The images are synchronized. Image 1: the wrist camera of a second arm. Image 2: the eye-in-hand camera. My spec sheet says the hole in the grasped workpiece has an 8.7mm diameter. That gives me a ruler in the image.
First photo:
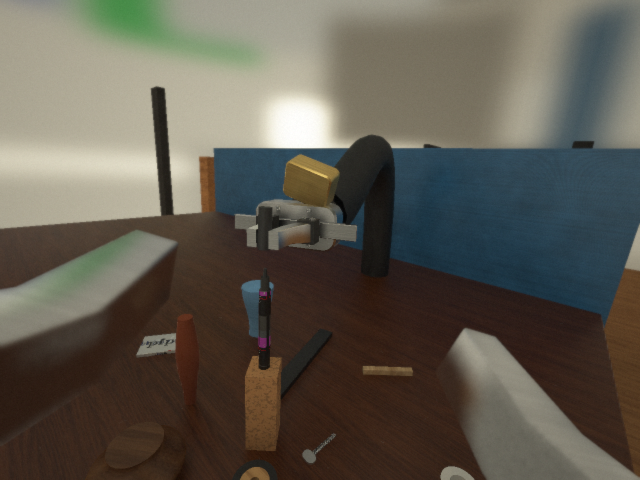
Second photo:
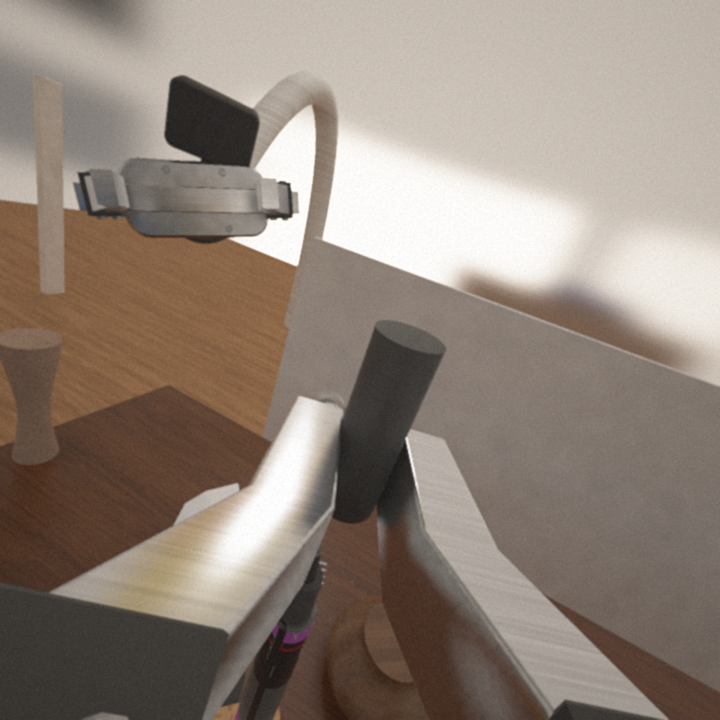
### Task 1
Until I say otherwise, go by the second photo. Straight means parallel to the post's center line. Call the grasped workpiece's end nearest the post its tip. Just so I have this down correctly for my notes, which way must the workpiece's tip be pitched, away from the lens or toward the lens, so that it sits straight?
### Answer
Toward
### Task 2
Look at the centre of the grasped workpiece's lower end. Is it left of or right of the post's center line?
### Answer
right
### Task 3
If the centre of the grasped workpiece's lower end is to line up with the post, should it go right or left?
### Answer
left
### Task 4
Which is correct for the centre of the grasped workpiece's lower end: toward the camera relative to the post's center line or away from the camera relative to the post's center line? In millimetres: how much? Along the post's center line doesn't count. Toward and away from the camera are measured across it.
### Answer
toward, 0.6 mm
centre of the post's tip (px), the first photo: [265, 268]
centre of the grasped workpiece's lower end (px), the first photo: [264, 249]
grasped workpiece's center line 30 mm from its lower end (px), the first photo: [265, 213]
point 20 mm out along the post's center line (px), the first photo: [265, 245]
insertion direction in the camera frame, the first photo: [-0.06, 0.97, 0.25]
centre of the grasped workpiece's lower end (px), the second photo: [345, 499]
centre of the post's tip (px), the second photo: [316, 551]
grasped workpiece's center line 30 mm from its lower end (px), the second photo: [398, 366]
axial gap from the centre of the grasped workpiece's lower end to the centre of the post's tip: 16.9 mm
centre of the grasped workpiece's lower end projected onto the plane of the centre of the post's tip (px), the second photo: [323, 557]
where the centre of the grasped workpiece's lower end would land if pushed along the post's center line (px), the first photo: [264, 267]
